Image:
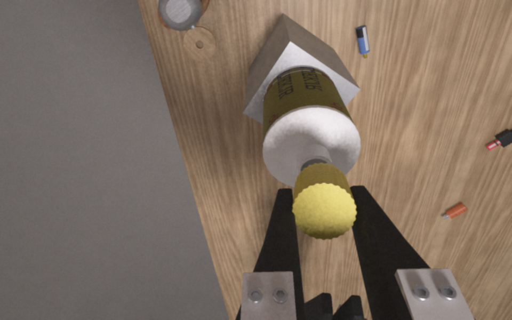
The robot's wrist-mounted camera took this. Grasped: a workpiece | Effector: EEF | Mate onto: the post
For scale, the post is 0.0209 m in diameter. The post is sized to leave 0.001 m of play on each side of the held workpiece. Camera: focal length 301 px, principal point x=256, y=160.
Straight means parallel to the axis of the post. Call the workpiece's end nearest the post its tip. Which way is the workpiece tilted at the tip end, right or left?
Right
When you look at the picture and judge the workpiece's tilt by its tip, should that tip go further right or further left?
The tip should go further left.
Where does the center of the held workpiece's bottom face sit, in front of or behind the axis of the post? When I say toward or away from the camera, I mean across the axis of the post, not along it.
In front
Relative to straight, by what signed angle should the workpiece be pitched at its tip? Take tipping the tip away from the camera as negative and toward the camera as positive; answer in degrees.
+19°
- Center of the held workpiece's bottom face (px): x=321, y=187
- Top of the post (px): x=315, y=170
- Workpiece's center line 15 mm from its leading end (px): x=322, y=199
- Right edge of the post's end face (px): x=332, y=167
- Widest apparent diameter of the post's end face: 35 px
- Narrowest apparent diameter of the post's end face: 27 px
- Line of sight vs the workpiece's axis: 22°
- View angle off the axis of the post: 38°
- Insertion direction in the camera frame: [0.03, -0.58, 0.81]
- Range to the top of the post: 17.9 cm
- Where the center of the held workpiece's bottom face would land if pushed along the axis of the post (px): x=315, y=163
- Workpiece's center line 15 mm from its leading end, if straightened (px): x=325, y=208
